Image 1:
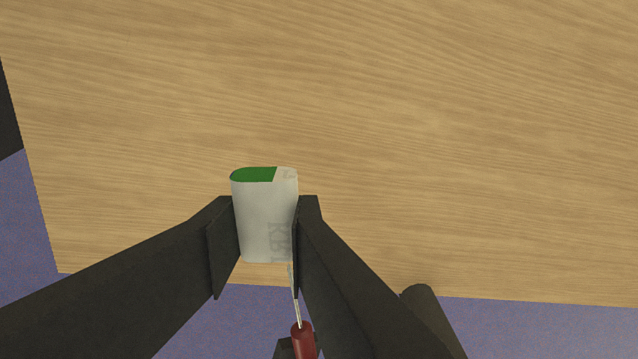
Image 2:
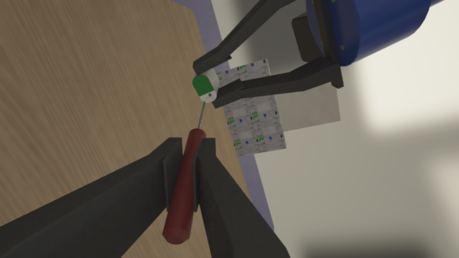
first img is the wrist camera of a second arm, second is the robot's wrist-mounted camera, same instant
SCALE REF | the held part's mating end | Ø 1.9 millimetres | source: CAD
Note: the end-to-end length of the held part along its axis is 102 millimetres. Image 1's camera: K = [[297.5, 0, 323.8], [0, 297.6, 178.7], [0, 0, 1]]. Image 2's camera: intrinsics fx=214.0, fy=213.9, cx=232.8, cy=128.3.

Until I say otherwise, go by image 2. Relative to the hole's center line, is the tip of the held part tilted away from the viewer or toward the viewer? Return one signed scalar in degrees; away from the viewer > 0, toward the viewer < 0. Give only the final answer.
-5
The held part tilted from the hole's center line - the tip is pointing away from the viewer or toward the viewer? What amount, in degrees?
5° toward
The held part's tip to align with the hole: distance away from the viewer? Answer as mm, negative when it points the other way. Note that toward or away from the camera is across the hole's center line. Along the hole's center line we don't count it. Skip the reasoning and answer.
-2.4
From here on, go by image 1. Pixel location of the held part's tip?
[288, 263]
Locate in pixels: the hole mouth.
[285, 253]
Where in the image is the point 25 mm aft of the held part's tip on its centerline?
[296, 306]
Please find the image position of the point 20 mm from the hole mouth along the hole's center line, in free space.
[288, 292]
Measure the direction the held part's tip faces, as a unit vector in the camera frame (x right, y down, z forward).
[-0.10, -0.89, -0.44]
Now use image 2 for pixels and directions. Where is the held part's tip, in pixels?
[204, 101]
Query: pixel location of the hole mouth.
[209, 95]
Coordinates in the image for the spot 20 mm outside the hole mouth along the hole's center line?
[206, 106]
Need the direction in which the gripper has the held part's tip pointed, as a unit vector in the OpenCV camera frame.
[0.00, -0.61, 0.80]
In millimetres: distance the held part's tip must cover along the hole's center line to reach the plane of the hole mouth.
7.8 mm
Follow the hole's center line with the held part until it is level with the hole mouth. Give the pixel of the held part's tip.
[205, 96]
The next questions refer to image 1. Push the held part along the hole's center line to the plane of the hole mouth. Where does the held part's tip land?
[287, 247]
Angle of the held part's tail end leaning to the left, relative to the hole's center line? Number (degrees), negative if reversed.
-6
